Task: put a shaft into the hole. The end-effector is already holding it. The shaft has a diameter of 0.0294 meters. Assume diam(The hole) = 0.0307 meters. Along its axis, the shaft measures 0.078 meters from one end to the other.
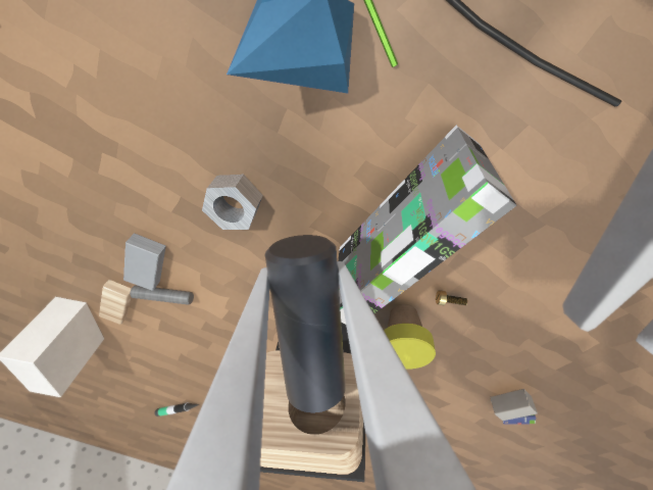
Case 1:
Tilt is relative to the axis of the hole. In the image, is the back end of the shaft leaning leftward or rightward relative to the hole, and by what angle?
Rightward, 8°
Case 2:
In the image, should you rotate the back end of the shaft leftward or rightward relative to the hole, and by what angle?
Leftward, 8°
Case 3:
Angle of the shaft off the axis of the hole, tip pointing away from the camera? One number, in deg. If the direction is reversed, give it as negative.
-15
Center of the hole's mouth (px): (316, 403)
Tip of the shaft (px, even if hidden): (316, 390)
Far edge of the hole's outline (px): (308, 377)
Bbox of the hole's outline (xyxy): [288, 376, 345, 434]
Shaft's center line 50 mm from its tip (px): (306, 304)
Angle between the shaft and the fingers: 103°
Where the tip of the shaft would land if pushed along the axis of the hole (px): (320, 404)
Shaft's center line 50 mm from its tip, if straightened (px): (298, 329)
